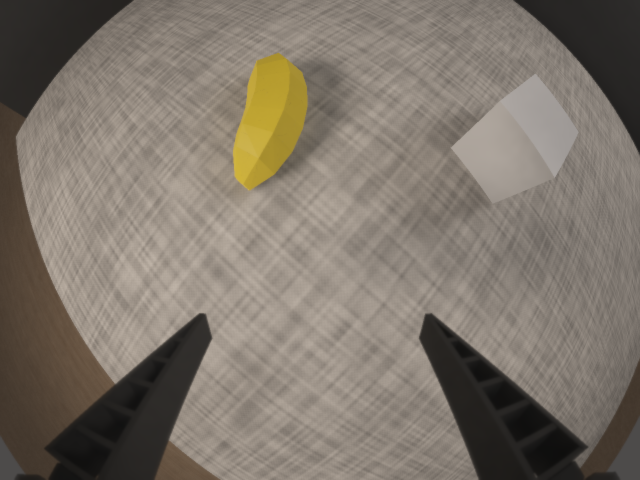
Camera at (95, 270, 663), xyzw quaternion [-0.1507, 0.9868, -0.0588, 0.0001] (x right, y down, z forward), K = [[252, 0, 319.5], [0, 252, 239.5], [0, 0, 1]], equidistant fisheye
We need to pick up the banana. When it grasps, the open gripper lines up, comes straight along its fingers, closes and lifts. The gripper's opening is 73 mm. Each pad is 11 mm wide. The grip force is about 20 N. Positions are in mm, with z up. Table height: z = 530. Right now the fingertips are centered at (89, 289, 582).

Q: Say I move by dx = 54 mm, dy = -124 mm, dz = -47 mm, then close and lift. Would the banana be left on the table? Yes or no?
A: No

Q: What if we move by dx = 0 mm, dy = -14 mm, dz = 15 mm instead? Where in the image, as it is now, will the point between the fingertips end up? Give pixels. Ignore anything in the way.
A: (332, 295)

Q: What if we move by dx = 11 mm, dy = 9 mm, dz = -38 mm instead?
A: (288, 322)
